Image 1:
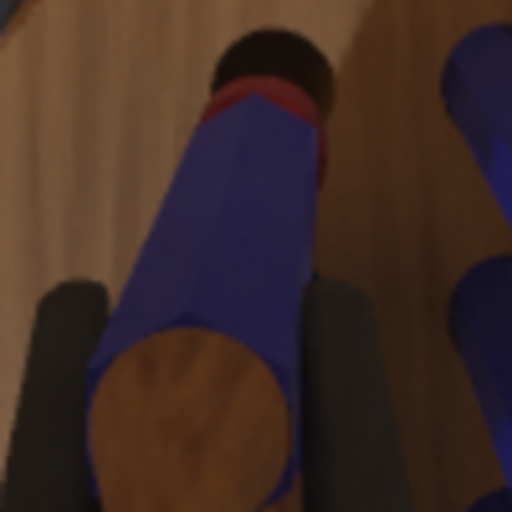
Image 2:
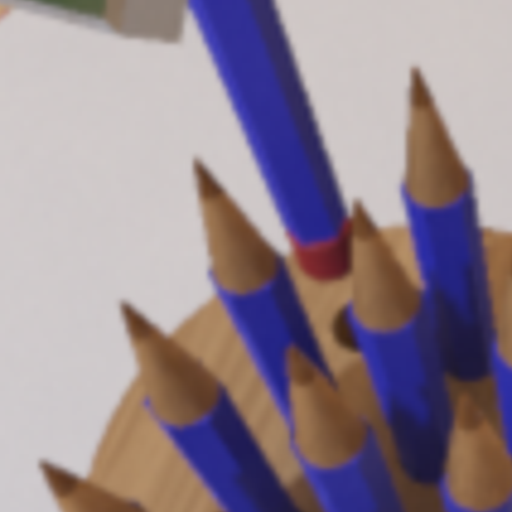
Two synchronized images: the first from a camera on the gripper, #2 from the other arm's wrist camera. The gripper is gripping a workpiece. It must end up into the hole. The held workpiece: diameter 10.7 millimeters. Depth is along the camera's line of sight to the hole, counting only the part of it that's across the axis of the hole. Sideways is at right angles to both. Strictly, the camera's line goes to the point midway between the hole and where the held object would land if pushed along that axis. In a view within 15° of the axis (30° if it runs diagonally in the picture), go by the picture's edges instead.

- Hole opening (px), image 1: (273, 90)
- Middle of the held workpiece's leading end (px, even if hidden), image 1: (261, 141)
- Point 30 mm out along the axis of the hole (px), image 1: (284, 160)
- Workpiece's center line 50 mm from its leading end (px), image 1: (229, 268)
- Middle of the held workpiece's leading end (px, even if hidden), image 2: (331, 259)
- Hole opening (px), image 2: (362, 325)
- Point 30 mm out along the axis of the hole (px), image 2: (331, 236)
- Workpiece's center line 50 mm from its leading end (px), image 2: (246, 40)
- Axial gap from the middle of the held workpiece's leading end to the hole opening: 22 mm
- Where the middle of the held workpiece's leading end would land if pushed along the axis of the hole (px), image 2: (354, 323)
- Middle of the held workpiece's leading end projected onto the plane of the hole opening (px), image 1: (255, 91)
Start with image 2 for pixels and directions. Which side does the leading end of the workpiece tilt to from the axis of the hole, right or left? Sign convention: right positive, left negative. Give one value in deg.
1
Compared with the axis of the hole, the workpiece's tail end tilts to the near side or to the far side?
Far side
